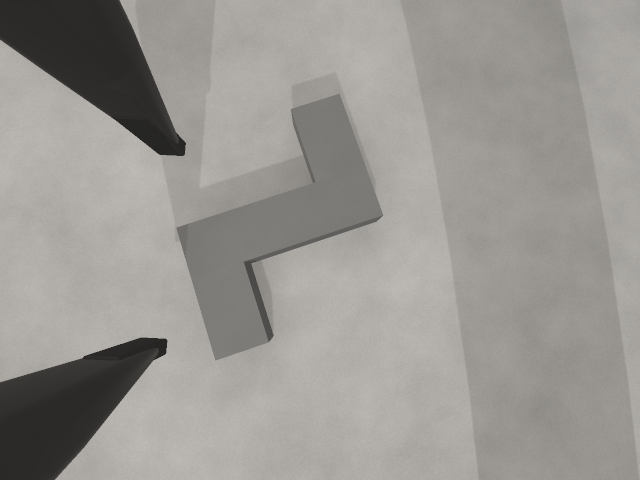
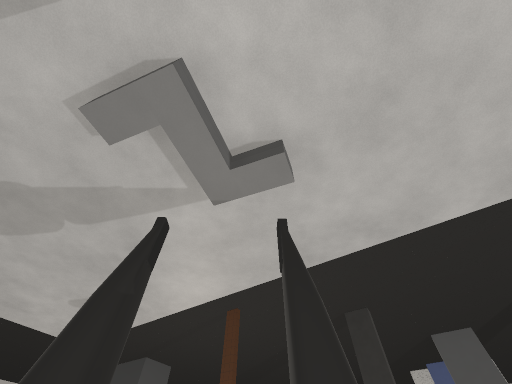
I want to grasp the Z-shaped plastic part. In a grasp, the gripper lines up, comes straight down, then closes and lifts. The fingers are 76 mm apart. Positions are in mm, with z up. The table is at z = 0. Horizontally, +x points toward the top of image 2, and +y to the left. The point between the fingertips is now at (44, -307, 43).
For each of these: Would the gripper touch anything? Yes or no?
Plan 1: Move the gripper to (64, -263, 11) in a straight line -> Yes
